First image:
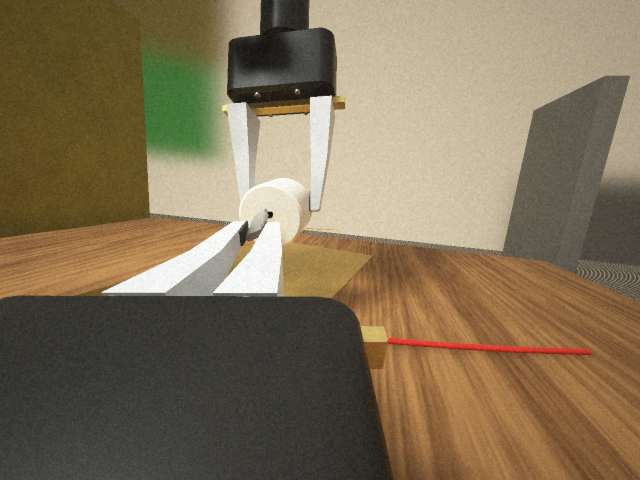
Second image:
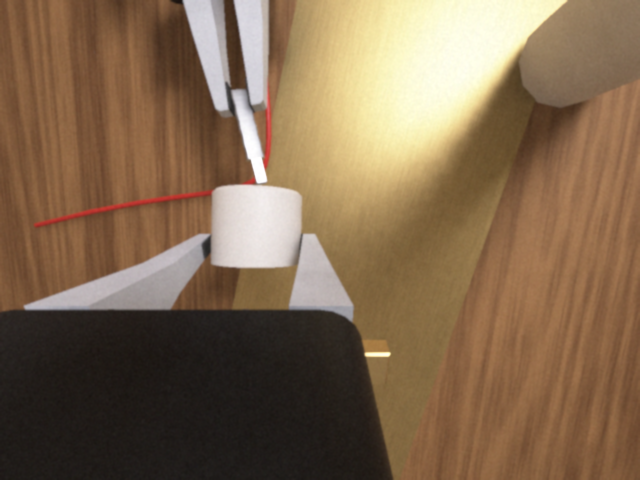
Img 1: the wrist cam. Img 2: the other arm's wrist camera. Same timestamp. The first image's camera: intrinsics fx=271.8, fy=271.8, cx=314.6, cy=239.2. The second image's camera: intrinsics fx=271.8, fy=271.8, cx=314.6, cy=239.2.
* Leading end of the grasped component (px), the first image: (262, 211)
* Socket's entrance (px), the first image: (268, 214)
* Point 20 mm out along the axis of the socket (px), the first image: (259, 220)
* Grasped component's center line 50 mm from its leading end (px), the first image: (255, 233)
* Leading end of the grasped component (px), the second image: (261, 183)
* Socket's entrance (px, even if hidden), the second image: (257, 191)
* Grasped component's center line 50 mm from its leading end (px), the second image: (240, 99)
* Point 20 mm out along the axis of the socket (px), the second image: (258, 157)
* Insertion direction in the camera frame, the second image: [-0.02, 1.00, 0.01]
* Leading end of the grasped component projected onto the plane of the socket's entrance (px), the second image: (261, 191)
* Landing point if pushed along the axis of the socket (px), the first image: (264, 210)

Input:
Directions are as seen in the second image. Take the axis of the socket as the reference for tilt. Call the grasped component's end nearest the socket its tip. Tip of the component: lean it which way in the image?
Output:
Left

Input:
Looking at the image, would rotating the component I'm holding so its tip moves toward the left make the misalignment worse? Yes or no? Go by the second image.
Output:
No

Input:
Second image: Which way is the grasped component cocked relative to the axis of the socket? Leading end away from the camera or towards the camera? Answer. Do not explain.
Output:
Towards

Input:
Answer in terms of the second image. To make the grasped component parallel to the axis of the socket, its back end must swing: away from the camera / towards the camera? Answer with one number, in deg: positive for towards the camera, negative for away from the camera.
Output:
6

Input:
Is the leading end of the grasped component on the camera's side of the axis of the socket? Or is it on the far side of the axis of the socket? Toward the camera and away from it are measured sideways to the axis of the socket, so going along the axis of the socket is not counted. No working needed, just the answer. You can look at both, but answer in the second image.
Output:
Camera's side

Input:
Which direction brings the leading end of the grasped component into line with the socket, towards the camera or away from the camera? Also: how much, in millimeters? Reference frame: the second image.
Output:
Away, 3.7 mm

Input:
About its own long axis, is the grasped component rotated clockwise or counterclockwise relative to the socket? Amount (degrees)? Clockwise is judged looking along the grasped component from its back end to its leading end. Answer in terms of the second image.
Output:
Hard to tell from this view: somewhere between 2° clockwise and 27° counterclockwise. I'd look again from closer, or from another side.

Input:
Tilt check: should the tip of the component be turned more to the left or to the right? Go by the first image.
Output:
right

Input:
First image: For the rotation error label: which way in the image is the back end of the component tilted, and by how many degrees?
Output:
Right, 16°
